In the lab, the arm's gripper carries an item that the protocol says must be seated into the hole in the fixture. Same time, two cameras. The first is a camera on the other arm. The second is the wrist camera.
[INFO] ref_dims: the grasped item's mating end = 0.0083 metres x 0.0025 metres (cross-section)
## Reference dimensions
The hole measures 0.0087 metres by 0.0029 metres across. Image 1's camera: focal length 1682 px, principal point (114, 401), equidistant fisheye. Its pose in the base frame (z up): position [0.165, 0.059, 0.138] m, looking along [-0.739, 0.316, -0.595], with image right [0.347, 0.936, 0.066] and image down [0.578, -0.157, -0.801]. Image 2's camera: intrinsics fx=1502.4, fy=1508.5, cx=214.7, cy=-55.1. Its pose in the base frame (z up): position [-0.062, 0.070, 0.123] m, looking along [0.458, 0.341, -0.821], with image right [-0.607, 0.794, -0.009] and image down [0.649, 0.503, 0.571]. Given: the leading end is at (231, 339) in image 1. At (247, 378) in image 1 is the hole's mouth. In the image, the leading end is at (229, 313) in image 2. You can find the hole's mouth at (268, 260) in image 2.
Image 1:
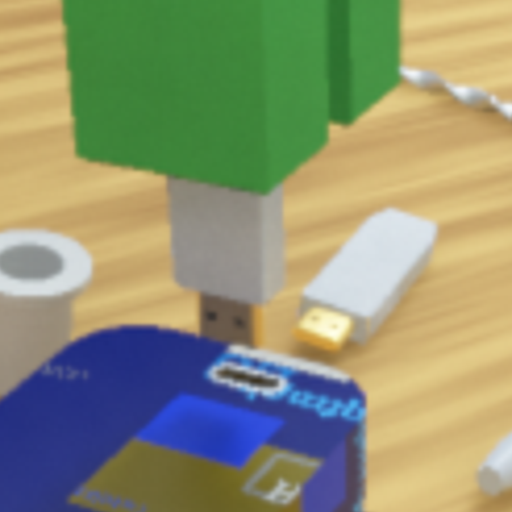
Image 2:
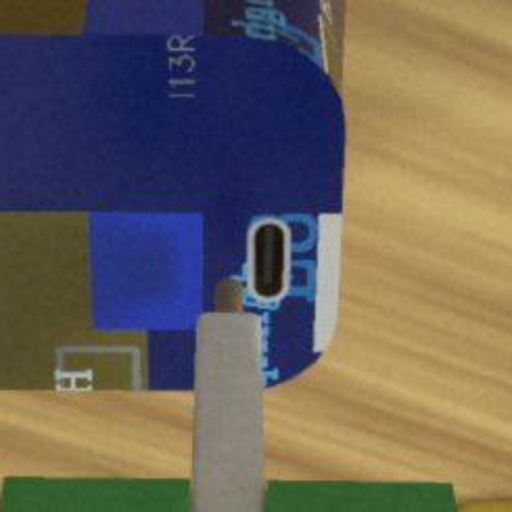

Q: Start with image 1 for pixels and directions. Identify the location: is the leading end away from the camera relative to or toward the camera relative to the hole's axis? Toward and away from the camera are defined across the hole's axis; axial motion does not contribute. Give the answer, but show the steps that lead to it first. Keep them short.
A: Image 1: leading end at (231, 339), hole at (247, 378)
Image 2: leading end at (229, 313), hole at (268, 260)
Let g be the gap along the axis, d the offset away from image 1's camera, and s the offset to the right in image 1
s ≈ -1.7 mm
In image 1 it looks 4.6 mm out along the axis: 0.86 g + 0.52 d = 4.6
In image 2 it looks -3.8 mm across the axis (right is positive): 0.89 d + 0.45 s = -3.8
Solving: g = 7.4 mm, d = -3.4 mm
So: toward
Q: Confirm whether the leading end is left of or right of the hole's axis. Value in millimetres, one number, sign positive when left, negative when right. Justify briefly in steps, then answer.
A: Leading end at (231, 339), hole at (247, 378)
Gap along the axis ≈ 7.4 mm
Pushed straight in, it lands at (233, 394)
Its miss has a component of 14.0 px left
Scale that way ≈ 8.38 px/mm
Offset = 14.0 / 8.38 = 1.7 mm
So: 1.7
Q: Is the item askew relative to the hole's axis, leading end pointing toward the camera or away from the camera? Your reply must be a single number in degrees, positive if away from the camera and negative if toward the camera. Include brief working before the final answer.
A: If it were straight, the item would be seen about 60° from end-on
It's seen about 60° from end-on
Its rear end leans 60 - 60 = 0°
So: 0
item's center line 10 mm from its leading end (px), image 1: (228, 263)
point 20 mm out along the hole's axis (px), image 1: (241, 228)
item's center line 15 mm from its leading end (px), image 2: (228, 432)
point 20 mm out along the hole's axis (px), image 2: (274, 409)
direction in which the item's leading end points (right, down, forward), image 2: [0.01, -0.43, 0.90]
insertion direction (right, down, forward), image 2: [0.01, -0.43, 0.90]
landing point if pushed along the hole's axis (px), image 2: (229, 262)
